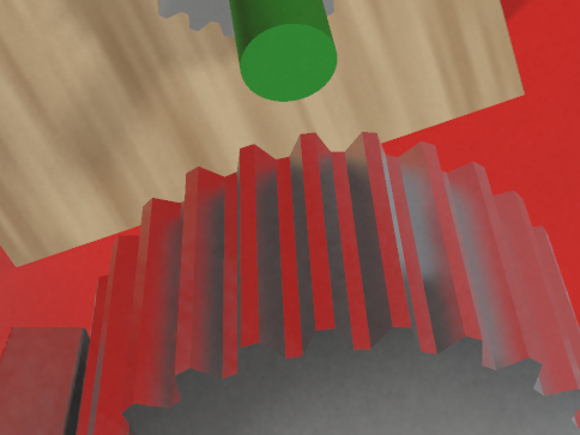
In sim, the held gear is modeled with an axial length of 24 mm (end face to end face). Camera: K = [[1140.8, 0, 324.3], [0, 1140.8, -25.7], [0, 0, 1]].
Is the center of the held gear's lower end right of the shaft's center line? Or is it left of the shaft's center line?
left
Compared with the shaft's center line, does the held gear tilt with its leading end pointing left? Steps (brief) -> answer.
Leading end at [329, 317]
10 mm back along its center line: [337, 395]
If it were straight, that would be at [346, 399]
The difference has a component of 8.4 px left
At about 10.44 px/mm, that's 8.4 / 10.44 = 0.8 mm
Its back end leans asin(0.8 / 10) = 5° that way, so its leading end points right
Answer: no
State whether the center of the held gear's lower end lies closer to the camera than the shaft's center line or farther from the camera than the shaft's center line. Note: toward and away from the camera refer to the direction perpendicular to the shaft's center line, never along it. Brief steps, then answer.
Leading end at [329, 317], shaft at [289, 63]
Gap along the axis ≈ 34.0 mm
Pushed straight on, it lands at [286, 105]
Its miss has a component of 40.5 px farther from the camera
Scale that way ≈ 6.12 px/mm
Offset = 40.5 / 6.12 = 6.6 mm
Answer: farther
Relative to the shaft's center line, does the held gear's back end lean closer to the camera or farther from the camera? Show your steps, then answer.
Leading end at [329, 317]
10 mm back along its center line: [337, 395]
If it were straight, that would be at [346, 399]
The difference has a component of 5.2 px closer to the camera
At about 6.39 px/mm, that's 5.2 / 6.39 = 0.8 mm
Its back end leans asin(0.8 / 10) = 5° that way, so its leading end points farther from the camera
Answer: closer
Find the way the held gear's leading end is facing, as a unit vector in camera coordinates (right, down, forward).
[-0.07, -0.50, 0.87]
